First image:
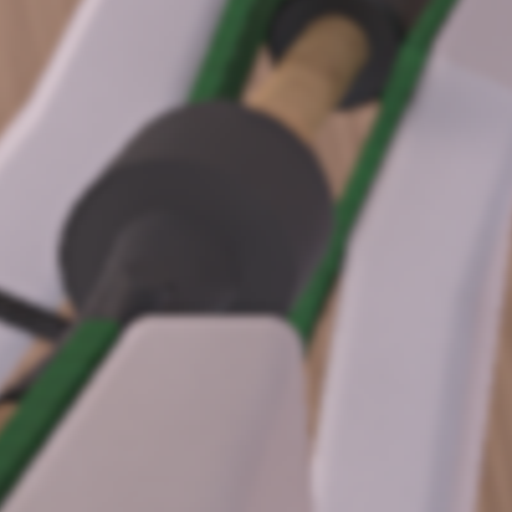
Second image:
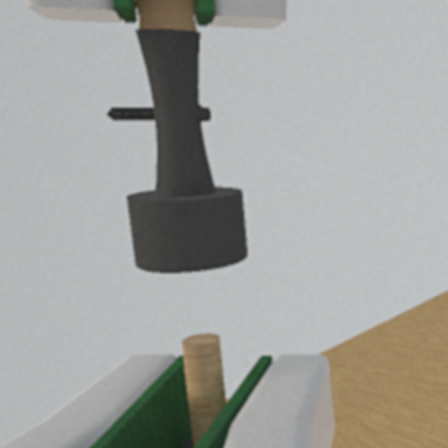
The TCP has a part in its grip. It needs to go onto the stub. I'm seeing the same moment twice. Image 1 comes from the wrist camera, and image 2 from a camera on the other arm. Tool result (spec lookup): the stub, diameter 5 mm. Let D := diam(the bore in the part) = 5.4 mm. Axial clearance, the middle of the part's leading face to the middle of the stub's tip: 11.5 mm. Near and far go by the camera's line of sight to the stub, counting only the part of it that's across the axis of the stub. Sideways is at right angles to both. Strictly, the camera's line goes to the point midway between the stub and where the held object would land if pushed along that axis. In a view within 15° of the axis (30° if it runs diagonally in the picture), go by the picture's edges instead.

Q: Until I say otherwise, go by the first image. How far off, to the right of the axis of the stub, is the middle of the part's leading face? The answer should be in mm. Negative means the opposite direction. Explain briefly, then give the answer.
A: Leading end at (225, 202), stub at (273, 133)
Gap along the axis ≈ 11.5 mm
Pushed straight on, it lands at (275, 133)
Its miss has a component of 2.3 px right
Scale that way ≈ 14.41 px/mm
Offset = 2.3 / 14.41 = 0.2 mm
Final answer: 0.2
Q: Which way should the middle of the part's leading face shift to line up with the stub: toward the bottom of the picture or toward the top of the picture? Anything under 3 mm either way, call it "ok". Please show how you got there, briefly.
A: Leading end at (225, 202), stub at (273, 133)
Gap along the axis ≈ 11.5 mm
Pushed straight on, it lands at (275, 133)
Its miss has a component of 0.0 px toward the bottom of the picture
Scale that way ≈ 13.46 px/mm
Offset = 0.0 / 13.46 = 0.0 mm
Final answer: ok
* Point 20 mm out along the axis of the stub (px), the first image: (179, 261)
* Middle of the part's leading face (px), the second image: (193, 260)
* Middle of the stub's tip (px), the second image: (200, 339)
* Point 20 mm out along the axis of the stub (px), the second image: (185, 200)
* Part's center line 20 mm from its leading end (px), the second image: (177, 114)
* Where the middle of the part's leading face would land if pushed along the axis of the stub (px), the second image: (202, 338)
